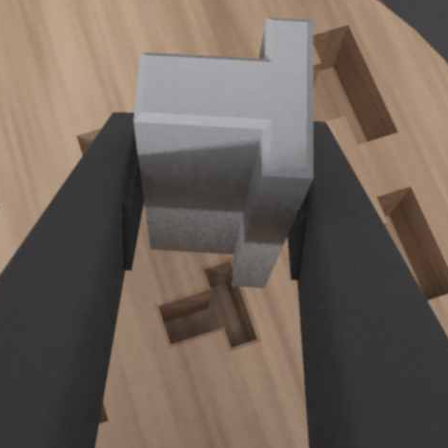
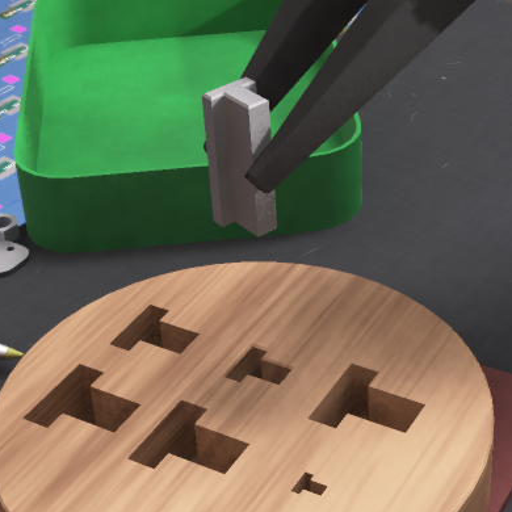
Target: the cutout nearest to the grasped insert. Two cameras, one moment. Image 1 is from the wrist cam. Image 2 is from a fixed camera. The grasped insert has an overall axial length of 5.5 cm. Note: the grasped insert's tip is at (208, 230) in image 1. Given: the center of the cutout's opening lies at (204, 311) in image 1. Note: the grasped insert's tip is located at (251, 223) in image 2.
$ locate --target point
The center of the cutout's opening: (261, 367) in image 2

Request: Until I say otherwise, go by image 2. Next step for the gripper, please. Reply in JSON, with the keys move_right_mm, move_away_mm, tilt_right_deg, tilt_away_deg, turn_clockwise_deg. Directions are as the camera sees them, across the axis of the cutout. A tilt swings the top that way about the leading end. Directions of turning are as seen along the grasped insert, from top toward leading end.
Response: {"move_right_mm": 0.3, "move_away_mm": 0.5, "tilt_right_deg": 0, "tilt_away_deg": -1, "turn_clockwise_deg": -22}
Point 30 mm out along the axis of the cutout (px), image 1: (206, 285)
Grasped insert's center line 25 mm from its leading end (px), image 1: (214, 180)
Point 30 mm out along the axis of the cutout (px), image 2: (257, 308)
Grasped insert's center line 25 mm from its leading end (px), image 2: (246, 166)
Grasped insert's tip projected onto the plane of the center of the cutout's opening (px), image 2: (261, 368)
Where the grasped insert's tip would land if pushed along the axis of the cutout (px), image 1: (203, 309)
